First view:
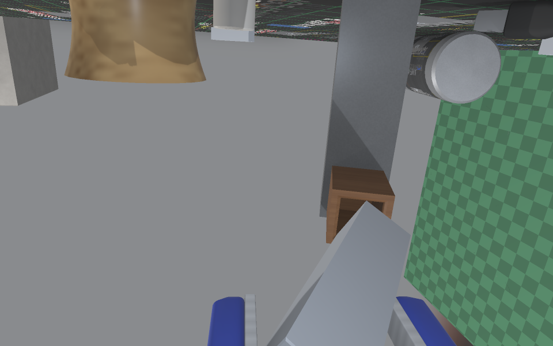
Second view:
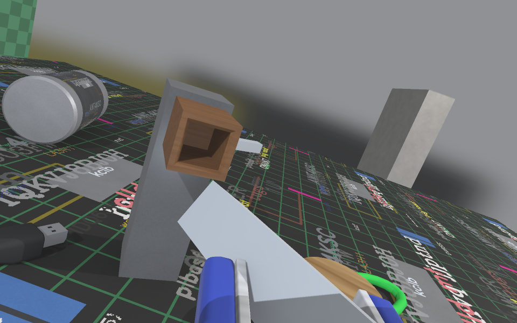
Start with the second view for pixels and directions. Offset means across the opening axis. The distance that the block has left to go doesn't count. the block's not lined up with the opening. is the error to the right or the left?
to the left
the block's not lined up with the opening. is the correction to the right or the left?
to the right
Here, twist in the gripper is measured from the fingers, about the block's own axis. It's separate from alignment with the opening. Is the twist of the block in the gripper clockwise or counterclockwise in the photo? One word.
clockwise
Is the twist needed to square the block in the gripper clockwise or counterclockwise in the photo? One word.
counterclockwise
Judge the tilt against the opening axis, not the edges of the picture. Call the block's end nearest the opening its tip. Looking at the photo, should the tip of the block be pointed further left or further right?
It should be pointed further right.
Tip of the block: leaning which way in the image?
Left
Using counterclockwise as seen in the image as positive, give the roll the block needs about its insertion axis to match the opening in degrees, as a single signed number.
28.4
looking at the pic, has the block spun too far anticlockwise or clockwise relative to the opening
clockwise
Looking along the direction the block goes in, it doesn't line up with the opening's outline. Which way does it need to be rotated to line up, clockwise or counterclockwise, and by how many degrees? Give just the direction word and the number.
counterclockwise 28.4
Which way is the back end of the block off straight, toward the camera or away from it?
Away from the camera, by 9.5°.
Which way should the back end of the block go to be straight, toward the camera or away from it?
Toward the camera, by 9.5°.
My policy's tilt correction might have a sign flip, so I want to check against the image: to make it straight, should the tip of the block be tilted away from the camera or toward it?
The tip should be tilted away from the camera.
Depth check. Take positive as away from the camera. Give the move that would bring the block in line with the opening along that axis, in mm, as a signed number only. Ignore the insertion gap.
-7.7
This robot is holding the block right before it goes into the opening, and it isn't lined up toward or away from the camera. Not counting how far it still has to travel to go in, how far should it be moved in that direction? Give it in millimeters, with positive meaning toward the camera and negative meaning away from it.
+7.7 mm
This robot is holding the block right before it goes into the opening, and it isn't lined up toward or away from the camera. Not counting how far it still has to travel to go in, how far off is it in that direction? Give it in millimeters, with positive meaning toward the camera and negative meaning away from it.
-7.7 mm
